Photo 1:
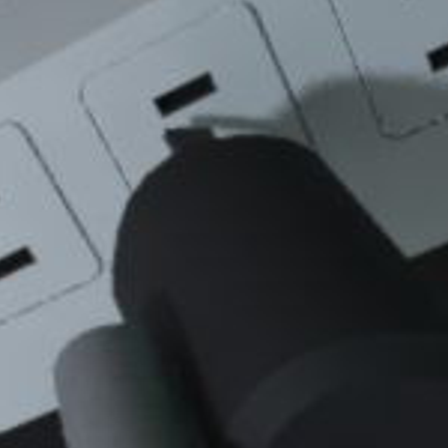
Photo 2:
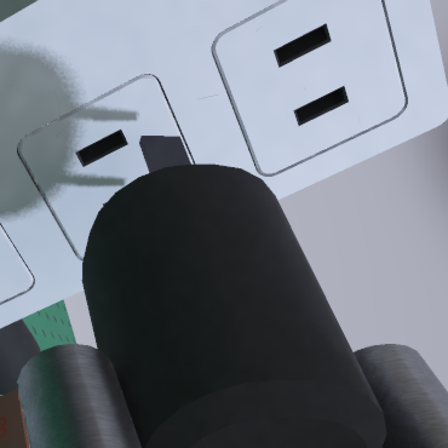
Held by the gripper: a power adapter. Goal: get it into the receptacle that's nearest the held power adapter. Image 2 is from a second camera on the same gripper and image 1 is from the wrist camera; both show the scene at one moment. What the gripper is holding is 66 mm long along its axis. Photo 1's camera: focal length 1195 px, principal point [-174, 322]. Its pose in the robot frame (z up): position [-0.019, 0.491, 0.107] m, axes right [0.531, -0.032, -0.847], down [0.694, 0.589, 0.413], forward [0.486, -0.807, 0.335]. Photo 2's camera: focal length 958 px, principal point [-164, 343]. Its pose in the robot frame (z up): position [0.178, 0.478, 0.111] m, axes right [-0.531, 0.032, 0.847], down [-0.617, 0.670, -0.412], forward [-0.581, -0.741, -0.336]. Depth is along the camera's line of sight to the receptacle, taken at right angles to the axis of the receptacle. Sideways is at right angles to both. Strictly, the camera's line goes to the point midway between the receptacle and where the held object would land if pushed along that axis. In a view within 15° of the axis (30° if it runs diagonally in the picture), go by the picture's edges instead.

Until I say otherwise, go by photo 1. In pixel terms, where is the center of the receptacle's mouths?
[202, 130]
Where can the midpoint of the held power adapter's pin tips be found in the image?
[178, 172]
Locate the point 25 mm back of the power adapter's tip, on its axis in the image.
[234, 264]
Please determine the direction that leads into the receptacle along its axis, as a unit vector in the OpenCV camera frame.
[0.03, -0.59, 0.81]
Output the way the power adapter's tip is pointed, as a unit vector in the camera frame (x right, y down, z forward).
[-0.03, -0.55, 0.83]
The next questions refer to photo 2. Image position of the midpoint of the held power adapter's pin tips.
[150, 170]
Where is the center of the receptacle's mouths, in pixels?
[115, 174]
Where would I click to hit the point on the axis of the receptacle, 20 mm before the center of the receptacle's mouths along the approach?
[146, 242]
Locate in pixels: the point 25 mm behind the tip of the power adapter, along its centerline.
[183, 266]
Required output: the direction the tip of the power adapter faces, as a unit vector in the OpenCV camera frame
[0.03, -0.70, 0.71]
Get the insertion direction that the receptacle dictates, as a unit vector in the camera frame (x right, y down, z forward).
[-0.03, -0.67, 0.74]
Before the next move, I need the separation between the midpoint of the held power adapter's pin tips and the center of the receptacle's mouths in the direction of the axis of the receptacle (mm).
5
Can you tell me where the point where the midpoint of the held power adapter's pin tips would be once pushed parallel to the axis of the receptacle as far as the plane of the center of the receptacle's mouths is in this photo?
[141, 154]
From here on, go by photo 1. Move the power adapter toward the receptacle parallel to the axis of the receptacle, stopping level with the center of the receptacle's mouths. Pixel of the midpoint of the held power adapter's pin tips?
[170, 155]
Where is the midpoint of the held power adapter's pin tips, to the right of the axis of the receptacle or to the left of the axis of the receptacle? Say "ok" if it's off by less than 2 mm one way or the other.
left
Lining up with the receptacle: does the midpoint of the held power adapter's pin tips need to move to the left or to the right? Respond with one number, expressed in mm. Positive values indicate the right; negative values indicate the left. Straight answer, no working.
5
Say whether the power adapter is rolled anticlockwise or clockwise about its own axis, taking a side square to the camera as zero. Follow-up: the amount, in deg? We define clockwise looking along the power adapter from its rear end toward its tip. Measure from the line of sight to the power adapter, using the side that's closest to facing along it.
36 degrees clockwise
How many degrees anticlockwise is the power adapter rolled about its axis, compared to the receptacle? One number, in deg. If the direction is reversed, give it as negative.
-32
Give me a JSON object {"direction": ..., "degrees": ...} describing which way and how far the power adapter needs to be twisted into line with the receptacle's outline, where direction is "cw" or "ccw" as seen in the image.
{"direction": "ccw", "degrees": 32}
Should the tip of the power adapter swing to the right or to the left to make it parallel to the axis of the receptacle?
right
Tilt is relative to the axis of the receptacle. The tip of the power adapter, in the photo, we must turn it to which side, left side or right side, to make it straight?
right
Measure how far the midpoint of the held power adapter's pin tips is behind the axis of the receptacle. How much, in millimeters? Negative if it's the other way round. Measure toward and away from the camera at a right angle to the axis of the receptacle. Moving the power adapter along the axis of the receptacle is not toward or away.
2
